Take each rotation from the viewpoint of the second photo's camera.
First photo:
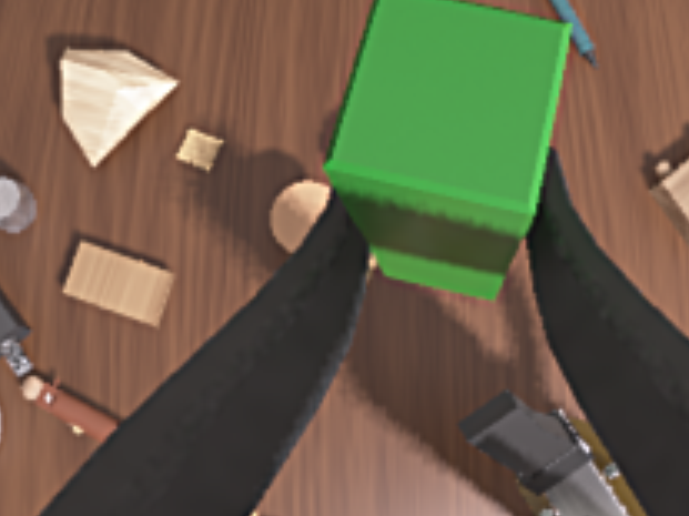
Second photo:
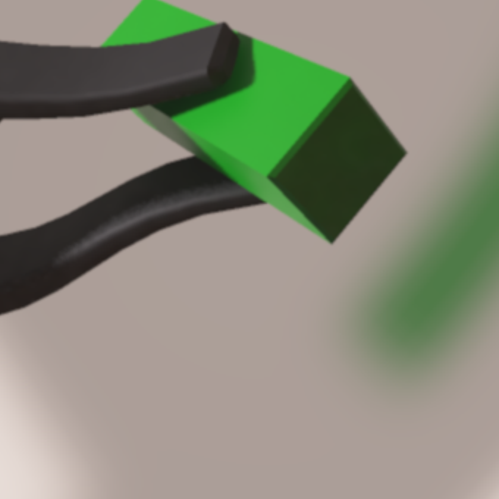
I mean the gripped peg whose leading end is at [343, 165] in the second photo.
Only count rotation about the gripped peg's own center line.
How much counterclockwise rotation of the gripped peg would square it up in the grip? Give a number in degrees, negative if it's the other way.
-13
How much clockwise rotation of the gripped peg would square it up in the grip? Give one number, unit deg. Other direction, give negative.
13
